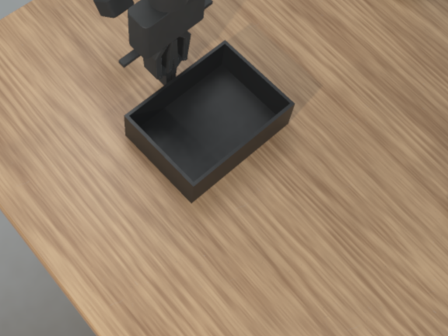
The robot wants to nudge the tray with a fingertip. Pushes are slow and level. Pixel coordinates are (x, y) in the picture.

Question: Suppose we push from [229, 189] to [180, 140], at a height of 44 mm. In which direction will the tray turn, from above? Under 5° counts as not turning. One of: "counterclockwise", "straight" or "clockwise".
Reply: clockwise
